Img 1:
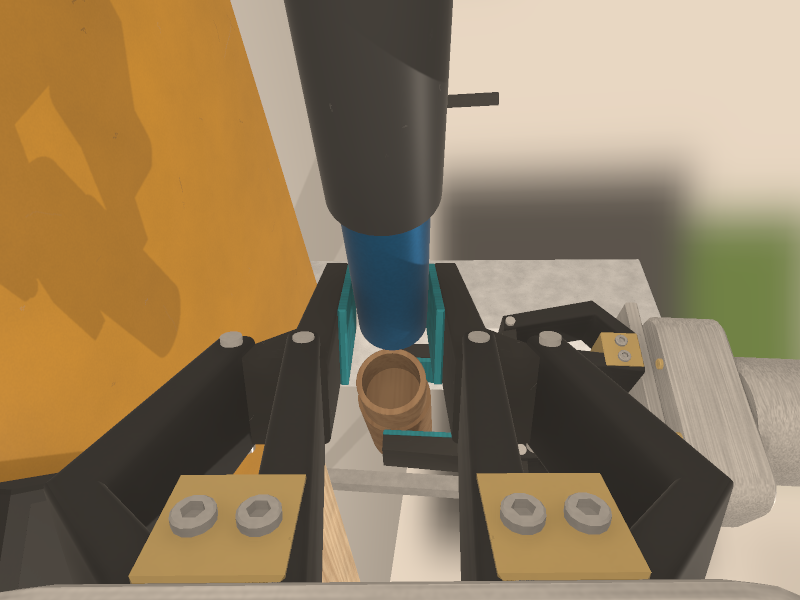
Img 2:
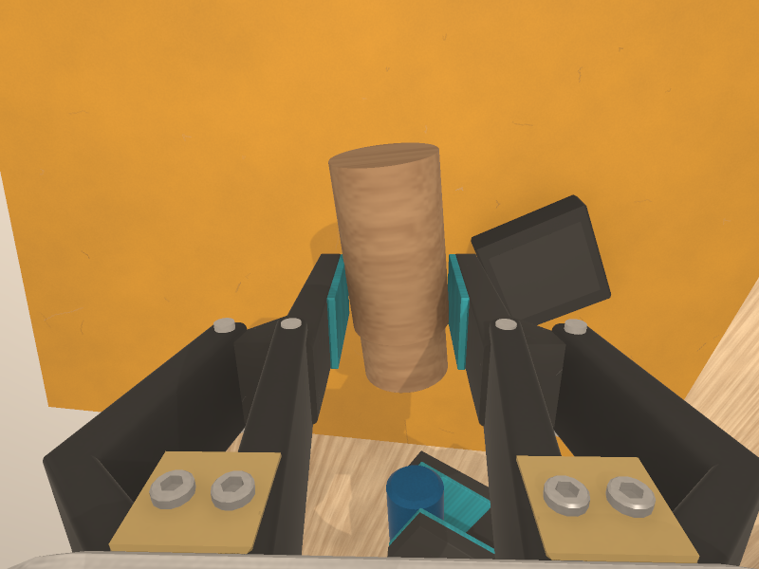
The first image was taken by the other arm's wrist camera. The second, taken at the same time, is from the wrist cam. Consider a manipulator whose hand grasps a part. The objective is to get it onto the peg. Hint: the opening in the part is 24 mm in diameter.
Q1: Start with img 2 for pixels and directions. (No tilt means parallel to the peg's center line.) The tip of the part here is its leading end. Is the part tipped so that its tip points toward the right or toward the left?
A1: Its tip points toward the right.

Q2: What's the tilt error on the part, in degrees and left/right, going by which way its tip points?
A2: 3° right

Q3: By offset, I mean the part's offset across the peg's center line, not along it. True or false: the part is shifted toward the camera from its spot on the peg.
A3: False

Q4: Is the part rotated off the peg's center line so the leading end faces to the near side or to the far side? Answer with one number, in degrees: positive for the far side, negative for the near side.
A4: 2

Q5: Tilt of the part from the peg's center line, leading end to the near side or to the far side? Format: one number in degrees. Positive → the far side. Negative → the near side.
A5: 2
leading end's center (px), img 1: (391, 380)
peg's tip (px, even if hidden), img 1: (393, 322)
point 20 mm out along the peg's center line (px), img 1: (395, 350)
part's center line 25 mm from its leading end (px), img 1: (395, 400)
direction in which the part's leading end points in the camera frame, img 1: [-0.06, -0.49, -0.87]
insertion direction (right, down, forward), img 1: [-0.03, -0.54, -0.84]
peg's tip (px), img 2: (414, 482)
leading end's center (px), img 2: (406, 367)
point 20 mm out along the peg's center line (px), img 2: (413, 441)
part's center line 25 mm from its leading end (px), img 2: (399, 304)
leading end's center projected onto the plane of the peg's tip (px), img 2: (410, 476)
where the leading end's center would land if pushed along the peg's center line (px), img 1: (384, 318)

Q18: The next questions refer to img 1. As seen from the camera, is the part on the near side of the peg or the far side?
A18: far

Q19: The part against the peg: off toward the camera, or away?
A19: away
